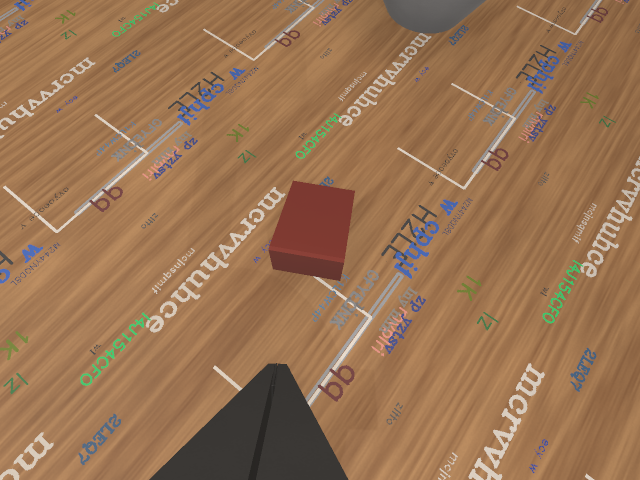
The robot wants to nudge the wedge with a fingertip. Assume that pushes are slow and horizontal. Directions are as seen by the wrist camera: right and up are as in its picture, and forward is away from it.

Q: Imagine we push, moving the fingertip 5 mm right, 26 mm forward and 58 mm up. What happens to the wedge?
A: It slides, and turns clockwise by about 15° (seen from above).

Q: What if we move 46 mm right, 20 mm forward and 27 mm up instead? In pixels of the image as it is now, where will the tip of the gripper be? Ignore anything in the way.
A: (380, 303)

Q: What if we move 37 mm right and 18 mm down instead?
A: (364, 416)

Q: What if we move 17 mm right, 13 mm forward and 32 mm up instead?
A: (316, 293)
